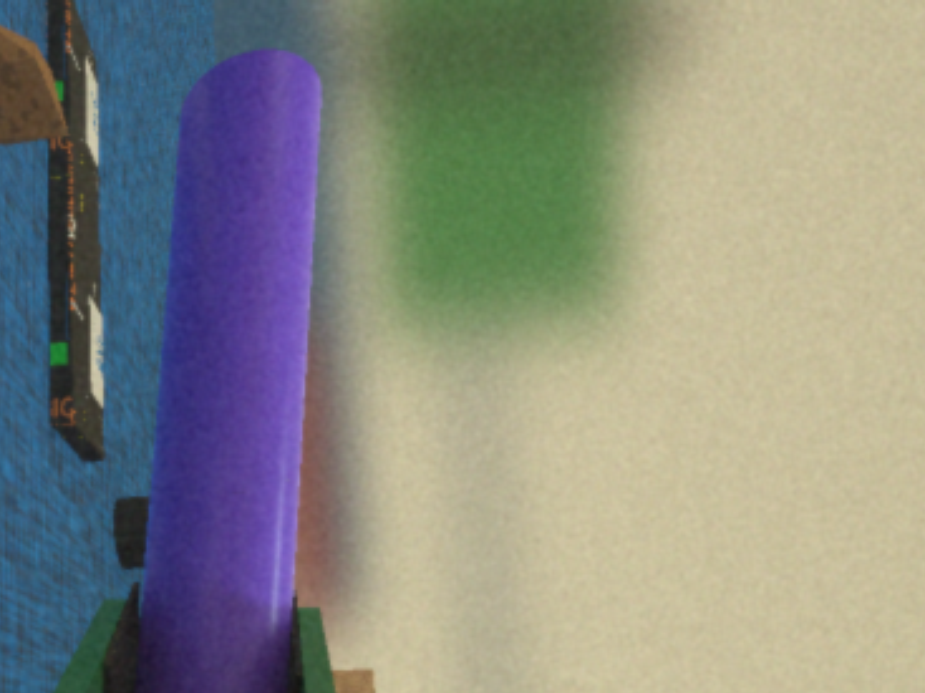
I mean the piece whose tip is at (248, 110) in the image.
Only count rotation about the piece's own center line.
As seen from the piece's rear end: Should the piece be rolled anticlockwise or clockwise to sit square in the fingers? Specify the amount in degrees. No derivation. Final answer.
anticlockwise, 26 deg
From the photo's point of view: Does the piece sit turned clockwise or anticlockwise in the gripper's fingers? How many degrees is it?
clockwise, 26 deg
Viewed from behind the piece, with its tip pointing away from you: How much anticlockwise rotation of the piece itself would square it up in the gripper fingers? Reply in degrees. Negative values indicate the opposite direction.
26
